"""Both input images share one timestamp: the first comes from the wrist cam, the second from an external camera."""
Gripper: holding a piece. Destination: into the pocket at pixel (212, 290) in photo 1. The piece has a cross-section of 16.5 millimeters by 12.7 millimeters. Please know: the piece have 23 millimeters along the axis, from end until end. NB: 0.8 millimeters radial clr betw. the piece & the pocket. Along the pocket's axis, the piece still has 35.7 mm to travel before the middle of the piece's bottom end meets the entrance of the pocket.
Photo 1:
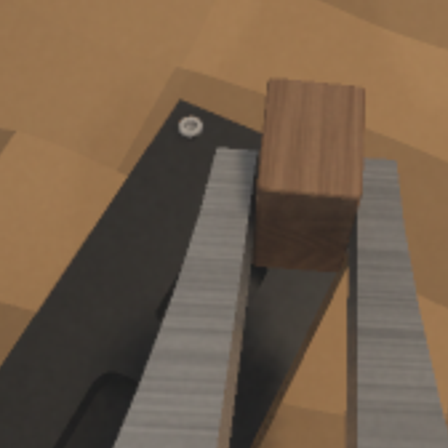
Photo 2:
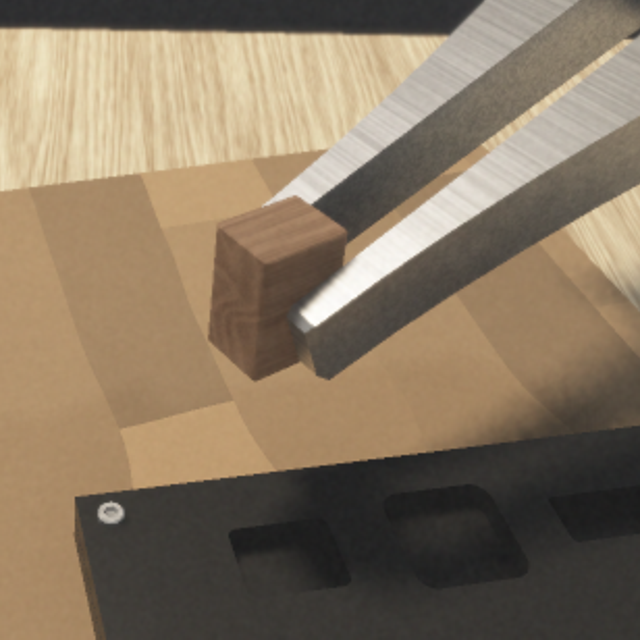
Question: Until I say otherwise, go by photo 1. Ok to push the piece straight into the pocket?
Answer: Not yet. Swing the piece's top 3° left, pivoting on its lower end. Turn it 22° clockwise, as seen from its top. Shift the piece 1.42 cm left and 0.49 cm away from the camera. Then guide it straight in.
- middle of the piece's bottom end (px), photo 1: (300, 218)
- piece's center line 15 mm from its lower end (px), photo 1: (308, 167)
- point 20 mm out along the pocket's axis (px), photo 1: (206, 240)
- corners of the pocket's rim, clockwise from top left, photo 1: (201, 234), (271, 264), (225, 351), (151, 317)
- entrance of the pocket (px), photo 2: (288, 556)
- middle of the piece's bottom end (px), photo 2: (269, 343)
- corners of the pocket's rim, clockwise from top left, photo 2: (226, 530), (325, 517), (354, 584), (249, 599)
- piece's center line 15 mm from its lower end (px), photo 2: (277, 269)
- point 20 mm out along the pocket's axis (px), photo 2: (302, 476)
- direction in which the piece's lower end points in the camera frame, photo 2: [0.00, 0.86, 0.51]
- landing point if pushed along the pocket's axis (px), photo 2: (249, 491)
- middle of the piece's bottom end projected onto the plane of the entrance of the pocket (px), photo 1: (294, 312)

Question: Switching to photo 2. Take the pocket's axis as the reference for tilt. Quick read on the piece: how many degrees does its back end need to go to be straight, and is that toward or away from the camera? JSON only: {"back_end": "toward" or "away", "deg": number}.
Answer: {"back_end": "toward", "deg": 3}

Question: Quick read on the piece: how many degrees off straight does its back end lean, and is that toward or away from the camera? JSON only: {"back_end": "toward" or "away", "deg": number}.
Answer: {"back_end": "away", "deg": 3}
